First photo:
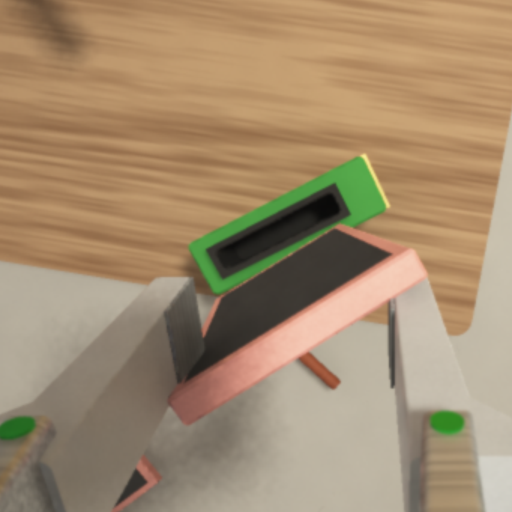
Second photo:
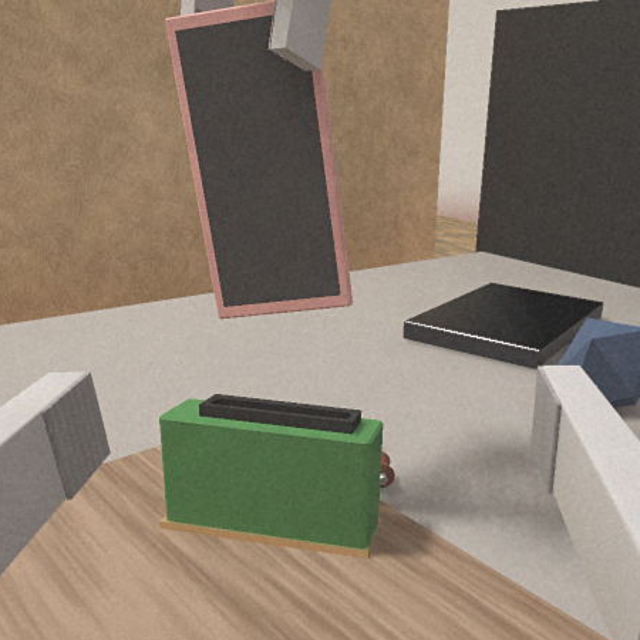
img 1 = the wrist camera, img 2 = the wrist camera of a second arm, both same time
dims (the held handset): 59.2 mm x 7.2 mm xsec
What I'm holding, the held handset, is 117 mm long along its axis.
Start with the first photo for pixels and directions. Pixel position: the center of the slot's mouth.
(277, 232)

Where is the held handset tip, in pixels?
(282, 268)

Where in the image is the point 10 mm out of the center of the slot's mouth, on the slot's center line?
(273, 234)

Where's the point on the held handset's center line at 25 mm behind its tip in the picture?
(285, 277)

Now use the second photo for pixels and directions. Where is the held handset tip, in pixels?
(285, 312)

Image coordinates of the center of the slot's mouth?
(281, 407)

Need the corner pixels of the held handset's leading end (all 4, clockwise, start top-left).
(220, 319), (225, 317), (351, 305), (349, 306)

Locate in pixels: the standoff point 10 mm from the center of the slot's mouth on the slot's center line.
(280, 385)

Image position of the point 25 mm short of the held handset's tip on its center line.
(276, 253)

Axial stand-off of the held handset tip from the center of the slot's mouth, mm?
39.1 mm

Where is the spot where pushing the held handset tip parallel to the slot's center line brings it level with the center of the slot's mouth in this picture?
(286, 397)

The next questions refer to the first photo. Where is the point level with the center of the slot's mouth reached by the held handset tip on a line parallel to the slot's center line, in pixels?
(295, 255)

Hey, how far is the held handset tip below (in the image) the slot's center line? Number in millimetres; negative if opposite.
11.0

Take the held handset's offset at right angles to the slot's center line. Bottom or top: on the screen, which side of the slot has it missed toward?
bottom

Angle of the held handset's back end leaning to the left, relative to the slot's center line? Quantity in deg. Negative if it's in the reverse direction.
-10

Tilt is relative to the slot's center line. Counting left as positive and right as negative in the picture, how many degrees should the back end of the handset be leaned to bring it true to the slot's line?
10°

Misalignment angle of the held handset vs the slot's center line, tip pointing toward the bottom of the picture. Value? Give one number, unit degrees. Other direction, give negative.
2

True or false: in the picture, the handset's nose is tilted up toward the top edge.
False

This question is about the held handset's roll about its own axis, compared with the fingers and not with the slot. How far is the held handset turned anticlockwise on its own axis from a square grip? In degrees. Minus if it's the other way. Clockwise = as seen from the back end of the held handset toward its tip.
30

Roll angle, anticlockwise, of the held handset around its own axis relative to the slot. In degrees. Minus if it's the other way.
4

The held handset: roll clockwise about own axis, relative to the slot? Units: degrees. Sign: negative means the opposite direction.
-4
